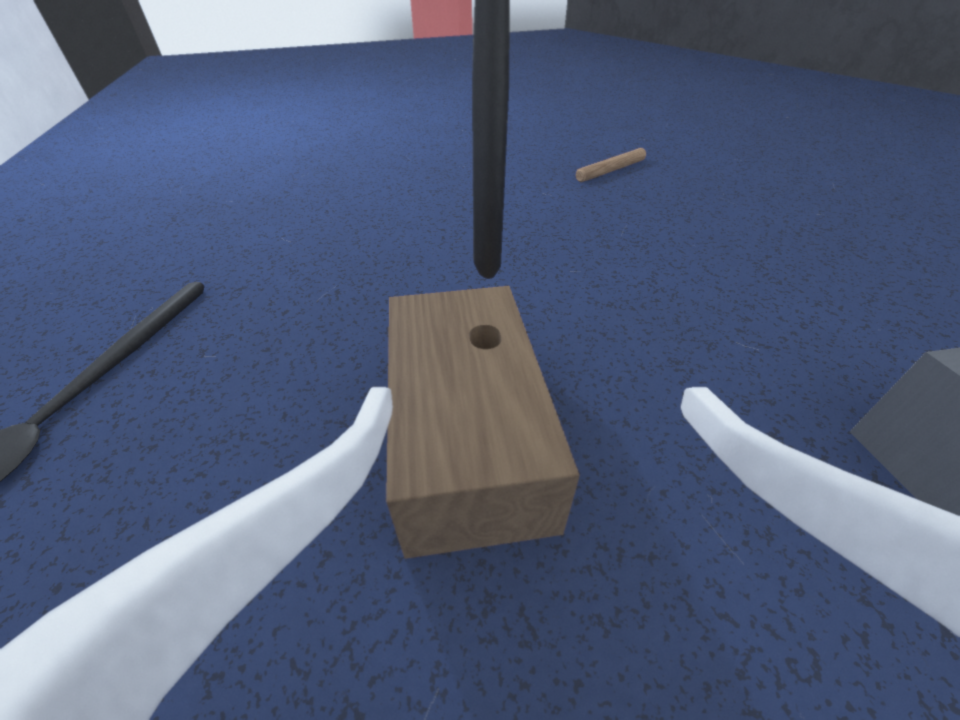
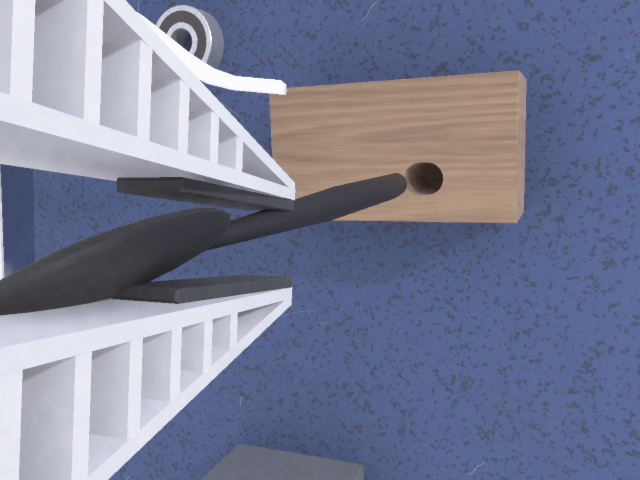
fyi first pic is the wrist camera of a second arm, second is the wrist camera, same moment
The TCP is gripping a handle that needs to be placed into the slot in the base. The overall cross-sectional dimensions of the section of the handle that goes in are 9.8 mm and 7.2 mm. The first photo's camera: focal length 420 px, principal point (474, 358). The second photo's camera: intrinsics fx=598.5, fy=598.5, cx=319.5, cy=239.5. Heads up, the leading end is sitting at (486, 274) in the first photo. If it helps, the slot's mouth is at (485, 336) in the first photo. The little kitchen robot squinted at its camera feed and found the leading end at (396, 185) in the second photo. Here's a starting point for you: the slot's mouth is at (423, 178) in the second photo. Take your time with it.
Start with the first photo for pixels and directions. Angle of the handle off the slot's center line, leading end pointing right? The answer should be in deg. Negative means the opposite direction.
-0.9

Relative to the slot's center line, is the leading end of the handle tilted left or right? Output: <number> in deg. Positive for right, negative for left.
-0.9

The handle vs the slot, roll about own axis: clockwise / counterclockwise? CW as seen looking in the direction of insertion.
counterclockwise

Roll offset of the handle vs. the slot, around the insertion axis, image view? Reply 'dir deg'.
ccw 30.4

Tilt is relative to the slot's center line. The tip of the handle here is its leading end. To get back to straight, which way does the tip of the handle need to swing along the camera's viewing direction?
Toward the camera

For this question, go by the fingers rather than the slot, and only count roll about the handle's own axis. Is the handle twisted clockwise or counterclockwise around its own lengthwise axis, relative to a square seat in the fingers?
counterclockwise

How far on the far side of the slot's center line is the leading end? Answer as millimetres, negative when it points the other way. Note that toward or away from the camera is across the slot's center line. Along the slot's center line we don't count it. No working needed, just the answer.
-2.3
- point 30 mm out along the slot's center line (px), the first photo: (485, 265)
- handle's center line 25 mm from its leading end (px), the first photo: (488, 198)
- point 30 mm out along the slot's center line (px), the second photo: (402, 185)
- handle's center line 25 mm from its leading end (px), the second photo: (370, 192)
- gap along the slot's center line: 28.4 mm
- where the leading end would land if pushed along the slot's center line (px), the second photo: (417, 179)
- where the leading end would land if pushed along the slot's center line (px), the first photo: (486, 340)
